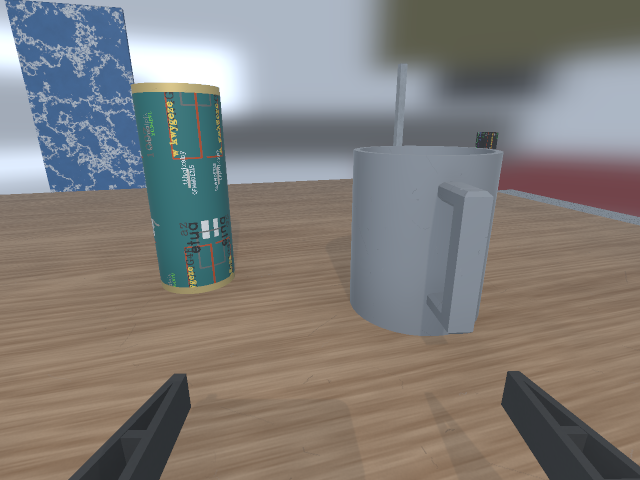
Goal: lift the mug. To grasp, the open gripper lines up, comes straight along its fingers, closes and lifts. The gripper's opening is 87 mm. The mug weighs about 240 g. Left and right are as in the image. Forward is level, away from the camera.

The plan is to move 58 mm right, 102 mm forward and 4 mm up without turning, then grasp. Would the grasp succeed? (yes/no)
yes

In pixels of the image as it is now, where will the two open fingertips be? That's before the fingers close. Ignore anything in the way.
(359, 251) and (518, 250)

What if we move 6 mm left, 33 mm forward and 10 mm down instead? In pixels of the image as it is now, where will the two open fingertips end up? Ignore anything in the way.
(208, 348) and (441, 347)

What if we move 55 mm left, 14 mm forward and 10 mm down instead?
(36, 384) and (306, 382)
